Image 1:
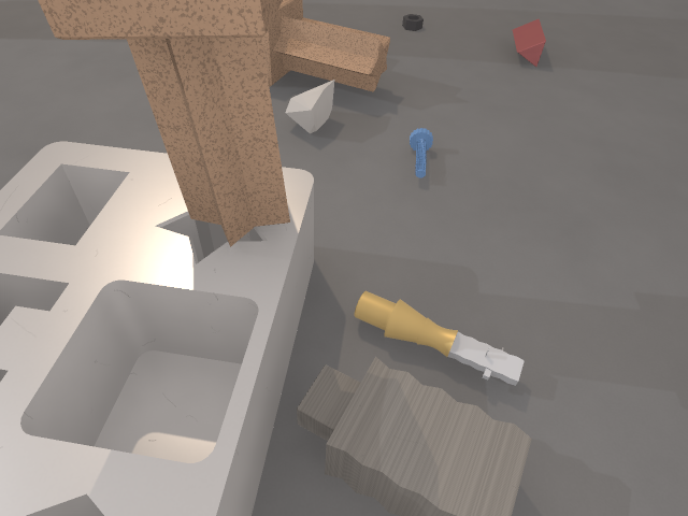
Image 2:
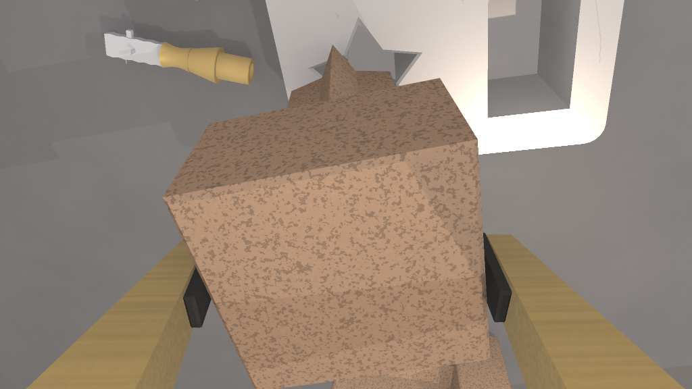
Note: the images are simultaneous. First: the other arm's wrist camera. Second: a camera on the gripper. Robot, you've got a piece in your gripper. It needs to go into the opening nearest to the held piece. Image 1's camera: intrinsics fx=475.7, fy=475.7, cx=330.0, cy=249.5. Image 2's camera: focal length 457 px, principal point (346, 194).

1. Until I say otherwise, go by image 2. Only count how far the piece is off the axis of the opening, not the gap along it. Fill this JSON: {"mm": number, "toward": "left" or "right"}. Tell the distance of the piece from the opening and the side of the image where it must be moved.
{"mm": 8, "toward": "right"}
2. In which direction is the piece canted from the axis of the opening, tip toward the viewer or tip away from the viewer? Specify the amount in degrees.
Away, 1°
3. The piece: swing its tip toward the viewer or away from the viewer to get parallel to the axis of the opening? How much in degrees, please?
Toward, 1°
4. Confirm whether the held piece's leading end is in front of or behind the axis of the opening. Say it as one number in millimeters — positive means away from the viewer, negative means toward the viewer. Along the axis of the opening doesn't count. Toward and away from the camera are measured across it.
8
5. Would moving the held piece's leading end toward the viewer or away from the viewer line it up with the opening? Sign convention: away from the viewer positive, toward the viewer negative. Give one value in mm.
-8
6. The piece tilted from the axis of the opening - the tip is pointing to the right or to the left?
Left
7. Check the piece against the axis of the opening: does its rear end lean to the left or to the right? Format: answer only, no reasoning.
Right
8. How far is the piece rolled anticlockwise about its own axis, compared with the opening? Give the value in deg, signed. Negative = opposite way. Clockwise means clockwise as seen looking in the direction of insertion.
3
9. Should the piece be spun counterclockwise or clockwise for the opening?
Clockwise
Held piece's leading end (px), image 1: (244, 212)
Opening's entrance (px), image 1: (216, 220)
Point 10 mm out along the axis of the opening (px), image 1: (212, 200)
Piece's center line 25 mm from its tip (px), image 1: (230, 156)
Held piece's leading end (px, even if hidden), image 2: (343, 95)
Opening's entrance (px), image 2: (366, 78)
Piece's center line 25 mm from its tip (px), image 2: (344, 120)
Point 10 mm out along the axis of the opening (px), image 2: (365, 87)
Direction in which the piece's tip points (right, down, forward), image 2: [-0.01, -0.52, 0.86]
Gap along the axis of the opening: 2 mm
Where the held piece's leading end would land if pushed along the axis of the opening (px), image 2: (343, 94)
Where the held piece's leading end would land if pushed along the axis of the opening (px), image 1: (244, 215)
